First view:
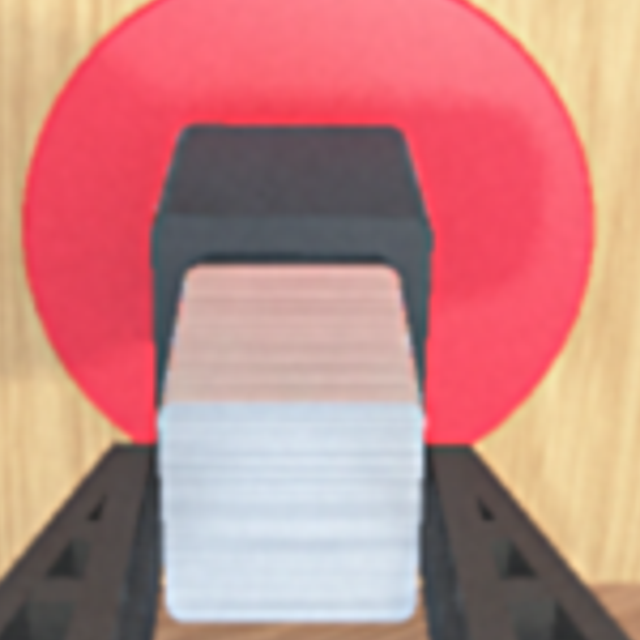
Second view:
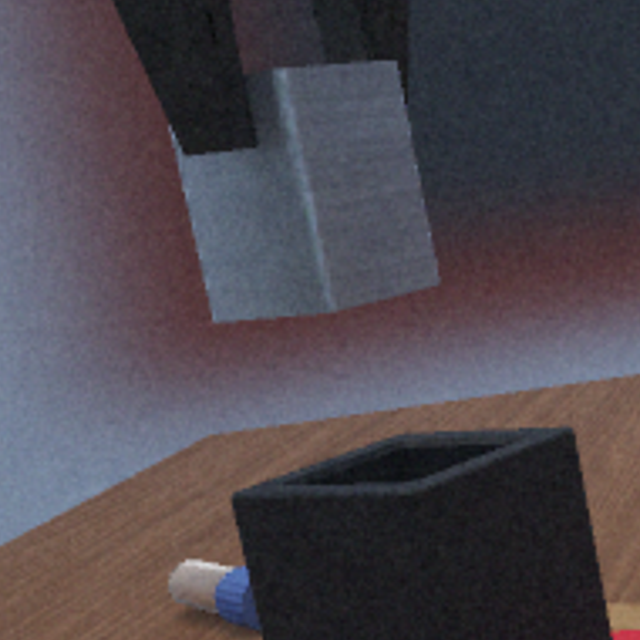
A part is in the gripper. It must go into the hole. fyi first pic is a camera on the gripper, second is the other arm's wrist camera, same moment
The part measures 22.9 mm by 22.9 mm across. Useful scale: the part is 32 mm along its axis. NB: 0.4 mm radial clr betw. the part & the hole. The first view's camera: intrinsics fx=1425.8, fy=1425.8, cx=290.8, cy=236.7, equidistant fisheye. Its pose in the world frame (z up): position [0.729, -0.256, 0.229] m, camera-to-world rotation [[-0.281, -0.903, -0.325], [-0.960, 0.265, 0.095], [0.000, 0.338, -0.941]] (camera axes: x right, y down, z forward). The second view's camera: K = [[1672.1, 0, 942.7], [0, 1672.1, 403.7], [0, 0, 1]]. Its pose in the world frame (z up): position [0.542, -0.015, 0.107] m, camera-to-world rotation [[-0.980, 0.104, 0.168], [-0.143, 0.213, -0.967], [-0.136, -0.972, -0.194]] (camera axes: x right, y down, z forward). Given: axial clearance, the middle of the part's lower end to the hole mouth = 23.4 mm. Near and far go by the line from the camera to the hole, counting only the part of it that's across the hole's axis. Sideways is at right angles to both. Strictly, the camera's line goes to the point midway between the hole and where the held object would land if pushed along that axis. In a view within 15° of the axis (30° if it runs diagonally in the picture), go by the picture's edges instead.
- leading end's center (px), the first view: (291, 364)
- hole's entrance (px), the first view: (291, 347)
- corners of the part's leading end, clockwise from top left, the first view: (184, 267), (398, 267), (392, 456), (190, 456)
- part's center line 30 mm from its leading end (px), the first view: (291, 503)
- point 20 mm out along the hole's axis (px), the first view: (291, 419)
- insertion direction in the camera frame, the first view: [0.00, -0.34, 0.94]
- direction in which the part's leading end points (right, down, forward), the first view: [0.00, -0.34, 0.94]
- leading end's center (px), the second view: (329, 303)
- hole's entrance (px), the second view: (406, 459)
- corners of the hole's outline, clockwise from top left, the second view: (283, 483), (402, 441), (525, 436), (411, 481)
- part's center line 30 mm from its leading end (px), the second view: (284, 91)
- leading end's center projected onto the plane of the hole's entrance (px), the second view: (362, 461)
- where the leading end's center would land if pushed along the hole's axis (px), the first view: (291, 285)
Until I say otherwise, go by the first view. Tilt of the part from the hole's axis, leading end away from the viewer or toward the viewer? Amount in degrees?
0°
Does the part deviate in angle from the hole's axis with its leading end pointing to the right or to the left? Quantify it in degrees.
0°
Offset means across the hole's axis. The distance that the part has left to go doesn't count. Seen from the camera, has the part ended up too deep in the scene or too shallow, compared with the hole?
Too shallow
